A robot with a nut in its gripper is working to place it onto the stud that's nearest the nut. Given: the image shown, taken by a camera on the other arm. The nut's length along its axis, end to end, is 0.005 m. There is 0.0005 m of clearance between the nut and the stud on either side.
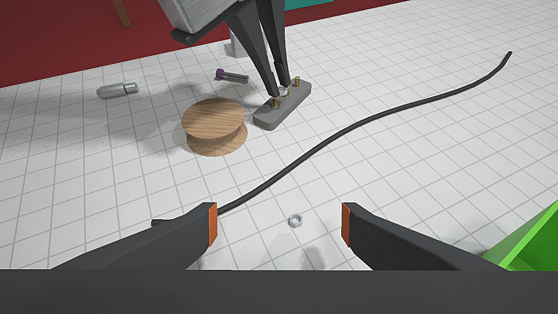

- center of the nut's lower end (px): (281, 93)
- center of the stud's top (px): (275, 97)
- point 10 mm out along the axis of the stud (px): (275, 89)
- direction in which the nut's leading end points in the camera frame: [0.00, 0.72, 0.70]
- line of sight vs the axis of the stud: 54°
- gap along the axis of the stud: 7.1 mm
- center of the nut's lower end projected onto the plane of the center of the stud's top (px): (281, 99)
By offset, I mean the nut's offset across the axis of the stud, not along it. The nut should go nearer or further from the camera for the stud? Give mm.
Further, 3.4 mm.
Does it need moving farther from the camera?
Yes.
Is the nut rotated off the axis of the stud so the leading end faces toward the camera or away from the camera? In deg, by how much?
Hard to tell from this view: somewhere between 21° toward and 8° away. I'd look again from closer, or from another side.
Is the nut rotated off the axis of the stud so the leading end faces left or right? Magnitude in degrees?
Unclear from this view: probably between 21° left and 8° right. A closer look or another angle would help.
